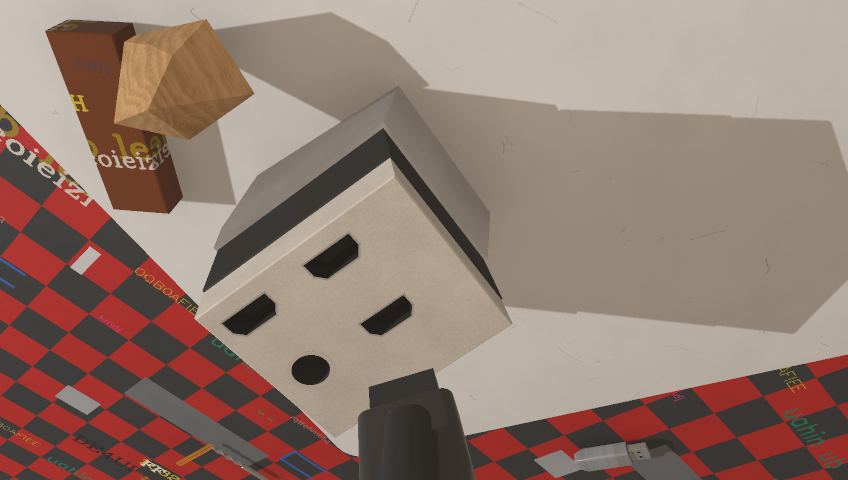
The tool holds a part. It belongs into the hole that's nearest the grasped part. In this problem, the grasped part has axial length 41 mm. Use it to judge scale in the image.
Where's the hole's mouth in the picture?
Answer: (389, 317)
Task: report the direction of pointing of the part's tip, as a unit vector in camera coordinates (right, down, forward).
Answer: [-0.12, -0.40, 0.91]
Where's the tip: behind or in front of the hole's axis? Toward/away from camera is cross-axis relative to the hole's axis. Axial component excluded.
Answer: in front
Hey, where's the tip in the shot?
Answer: (404, 388)
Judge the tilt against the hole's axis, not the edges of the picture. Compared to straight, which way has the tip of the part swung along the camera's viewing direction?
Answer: Away from the camera
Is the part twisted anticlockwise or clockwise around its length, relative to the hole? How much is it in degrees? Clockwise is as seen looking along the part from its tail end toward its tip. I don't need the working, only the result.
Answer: 20.4° clockwise
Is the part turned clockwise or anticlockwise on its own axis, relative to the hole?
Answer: clockwise
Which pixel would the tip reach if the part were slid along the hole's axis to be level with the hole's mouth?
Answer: (390, 300)
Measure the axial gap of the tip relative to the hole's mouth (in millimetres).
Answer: 45.0
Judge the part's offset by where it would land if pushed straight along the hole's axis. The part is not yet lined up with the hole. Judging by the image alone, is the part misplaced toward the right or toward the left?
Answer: Toward the right
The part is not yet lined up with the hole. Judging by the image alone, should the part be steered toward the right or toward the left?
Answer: Toward the left
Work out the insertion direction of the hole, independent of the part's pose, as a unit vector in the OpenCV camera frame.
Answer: [-0.14, -0.45, 0.88]
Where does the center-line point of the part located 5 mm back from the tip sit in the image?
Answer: (406, 400)
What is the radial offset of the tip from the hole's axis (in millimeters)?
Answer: 7.3
